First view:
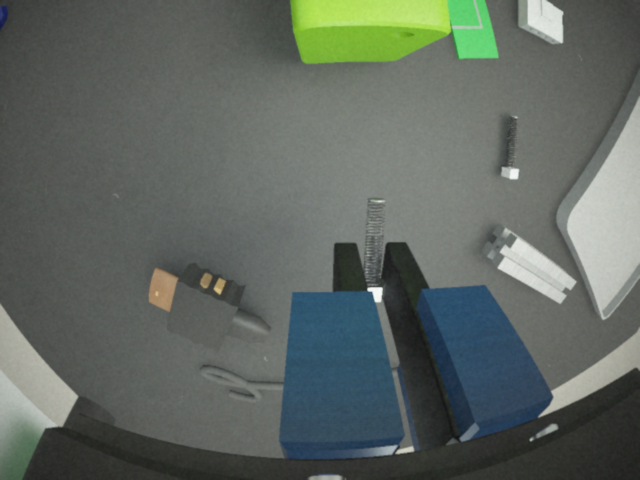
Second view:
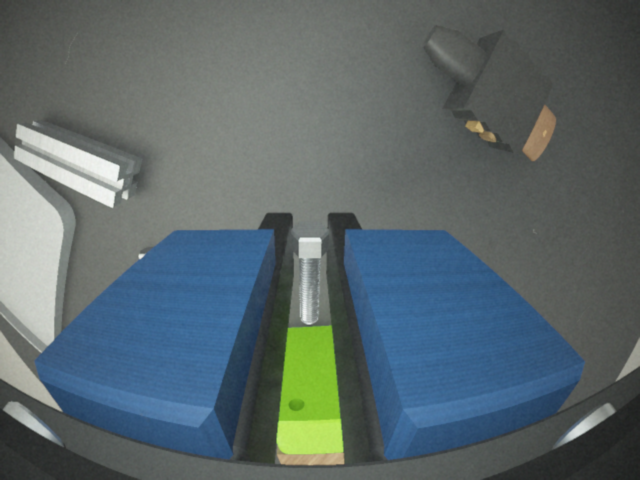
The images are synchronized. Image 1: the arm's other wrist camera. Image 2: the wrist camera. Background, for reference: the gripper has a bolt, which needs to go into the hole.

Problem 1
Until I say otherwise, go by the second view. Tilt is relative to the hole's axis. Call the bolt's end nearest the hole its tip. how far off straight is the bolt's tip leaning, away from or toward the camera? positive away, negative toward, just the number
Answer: +10°

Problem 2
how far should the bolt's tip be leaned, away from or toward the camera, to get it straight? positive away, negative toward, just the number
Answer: -10°

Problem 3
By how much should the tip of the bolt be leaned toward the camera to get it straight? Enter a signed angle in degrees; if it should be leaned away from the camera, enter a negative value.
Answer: 10°

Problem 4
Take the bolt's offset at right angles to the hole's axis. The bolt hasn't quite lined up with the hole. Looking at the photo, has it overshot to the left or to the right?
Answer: It has overshot to the right.

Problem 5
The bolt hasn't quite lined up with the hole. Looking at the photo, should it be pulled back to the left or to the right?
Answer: It should be pulled back to the left.

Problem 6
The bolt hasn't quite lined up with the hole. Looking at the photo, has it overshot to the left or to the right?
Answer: It has overshot to the right.

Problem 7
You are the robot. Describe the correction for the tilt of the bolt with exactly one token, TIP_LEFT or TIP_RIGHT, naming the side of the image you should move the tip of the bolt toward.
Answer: TIP_RIGHT
